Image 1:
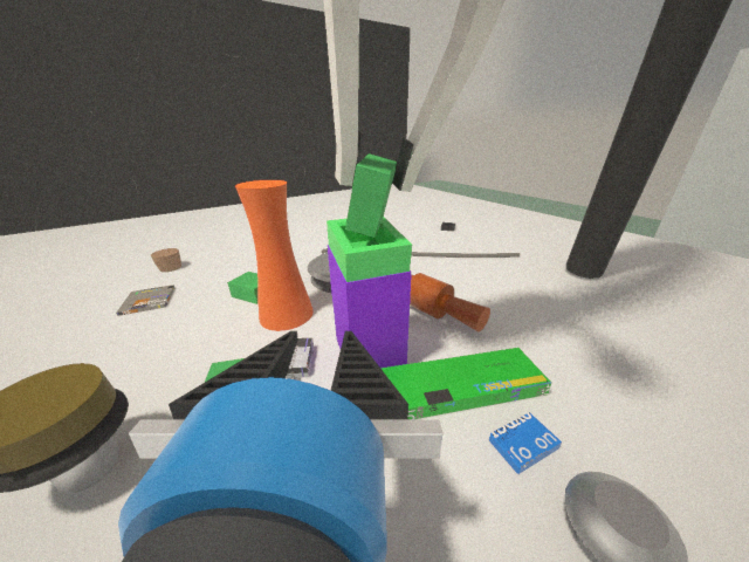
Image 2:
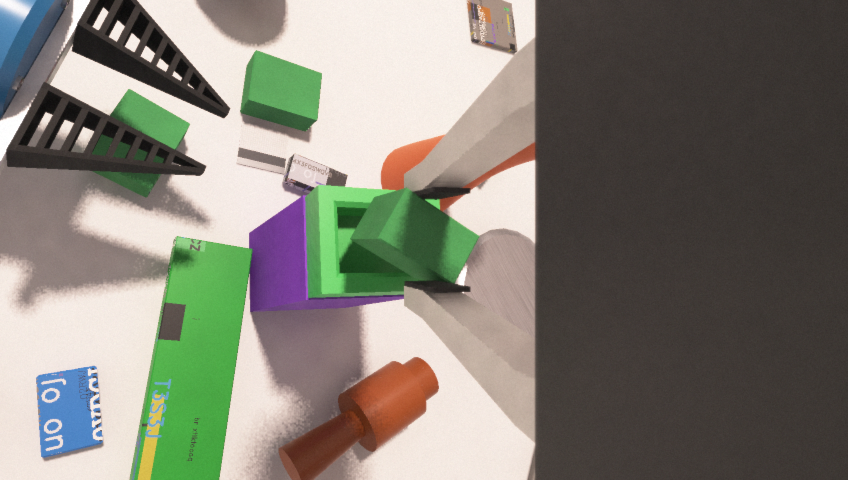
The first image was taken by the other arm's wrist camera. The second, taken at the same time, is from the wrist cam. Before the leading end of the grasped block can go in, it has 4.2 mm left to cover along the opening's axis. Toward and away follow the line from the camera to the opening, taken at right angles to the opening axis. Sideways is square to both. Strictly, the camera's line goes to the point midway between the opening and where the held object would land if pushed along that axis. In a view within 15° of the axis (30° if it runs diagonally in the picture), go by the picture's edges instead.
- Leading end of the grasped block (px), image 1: (364, 224)
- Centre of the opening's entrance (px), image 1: (366, 231)
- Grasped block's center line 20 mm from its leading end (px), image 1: (371, 196)
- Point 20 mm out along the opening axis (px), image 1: (366, 202)
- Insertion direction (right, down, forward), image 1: [-0.01, 0.84, 0.55]
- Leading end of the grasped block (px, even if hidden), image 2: (393, 237)
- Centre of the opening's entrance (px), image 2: (384, 239)
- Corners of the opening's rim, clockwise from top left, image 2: (338, 205), (424, 210), (428, 271), (341, 272)
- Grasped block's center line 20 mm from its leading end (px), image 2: (410, 237)
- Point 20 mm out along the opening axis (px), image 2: (405, 230)
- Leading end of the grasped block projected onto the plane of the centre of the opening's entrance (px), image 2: (389, 239)
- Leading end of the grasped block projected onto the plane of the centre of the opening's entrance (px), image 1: (364, 230)

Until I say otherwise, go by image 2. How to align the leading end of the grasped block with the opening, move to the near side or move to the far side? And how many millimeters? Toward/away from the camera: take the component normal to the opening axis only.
2.2 mm to the near side

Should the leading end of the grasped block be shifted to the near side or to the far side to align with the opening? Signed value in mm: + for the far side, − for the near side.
-2.2

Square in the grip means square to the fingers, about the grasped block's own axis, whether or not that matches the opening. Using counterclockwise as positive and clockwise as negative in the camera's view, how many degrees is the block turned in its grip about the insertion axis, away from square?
-31°

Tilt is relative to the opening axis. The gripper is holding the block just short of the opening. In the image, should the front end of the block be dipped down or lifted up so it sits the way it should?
down

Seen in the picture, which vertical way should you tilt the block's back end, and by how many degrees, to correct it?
Up, 7°

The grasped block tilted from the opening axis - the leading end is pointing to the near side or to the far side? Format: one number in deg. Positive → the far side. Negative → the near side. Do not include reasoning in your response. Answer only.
10

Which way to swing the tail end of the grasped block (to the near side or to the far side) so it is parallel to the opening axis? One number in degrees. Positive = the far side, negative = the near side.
10

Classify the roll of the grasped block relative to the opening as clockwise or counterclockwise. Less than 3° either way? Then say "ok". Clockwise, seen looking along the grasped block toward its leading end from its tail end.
Clockwise

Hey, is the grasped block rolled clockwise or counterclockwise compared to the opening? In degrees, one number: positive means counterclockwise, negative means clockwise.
-30
